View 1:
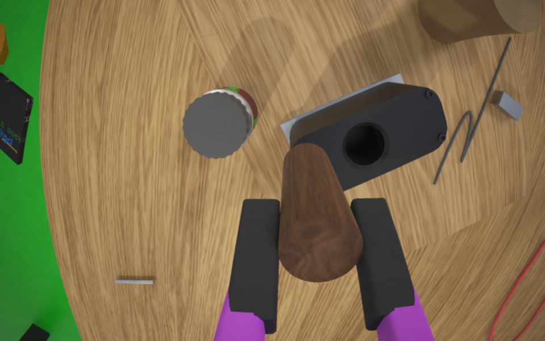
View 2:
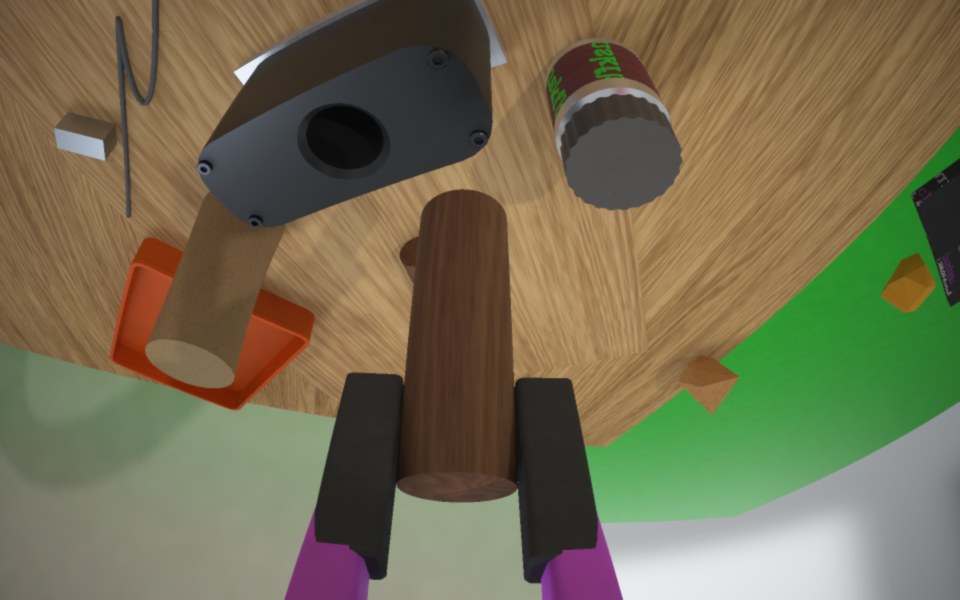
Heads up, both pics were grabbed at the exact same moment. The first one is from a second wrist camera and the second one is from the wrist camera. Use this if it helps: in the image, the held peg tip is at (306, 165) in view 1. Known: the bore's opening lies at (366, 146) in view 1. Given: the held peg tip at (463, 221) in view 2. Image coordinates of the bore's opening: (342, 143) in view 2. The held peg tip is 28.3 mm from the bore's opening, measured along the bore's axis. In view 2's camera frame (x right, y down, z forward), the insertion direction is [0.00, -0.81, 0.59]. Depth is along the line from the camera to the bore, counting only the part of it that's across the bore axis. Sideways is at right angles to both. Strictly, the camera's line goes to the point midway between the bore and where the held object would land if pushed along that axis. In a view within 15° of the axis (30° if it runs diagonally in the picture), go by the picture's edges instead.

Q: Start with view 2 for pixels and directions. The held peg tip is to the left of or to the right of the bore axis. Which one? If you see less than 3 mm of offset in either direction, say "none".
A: right

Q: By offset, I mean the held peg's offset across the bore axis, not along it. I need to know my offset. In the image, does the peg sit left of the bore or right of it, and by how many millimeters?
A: Right of it, 31 mm

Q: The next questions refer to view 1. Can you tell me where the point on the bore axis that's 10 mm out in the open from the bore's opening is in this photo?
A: (371, 152)

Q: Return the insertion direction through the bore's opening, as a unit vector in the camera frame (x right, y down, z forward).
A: [0.05, -0.33, 0.94]

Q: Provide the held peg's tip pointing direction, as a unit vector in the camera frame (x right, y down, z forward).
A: [0.05, -0.33, 0.94]

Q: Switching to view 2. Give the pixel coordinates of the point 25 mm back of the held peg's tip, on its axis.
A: (460, 319)

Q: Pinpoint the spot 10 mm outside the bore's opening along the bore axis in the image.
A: (335, 167)

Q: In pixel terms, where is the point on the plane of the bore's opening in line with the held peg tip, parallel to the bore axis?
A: (466, 143)

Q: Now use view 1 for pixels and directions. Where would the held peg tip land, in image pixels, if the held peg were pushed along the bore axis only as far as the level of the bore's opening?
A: (302, 147)
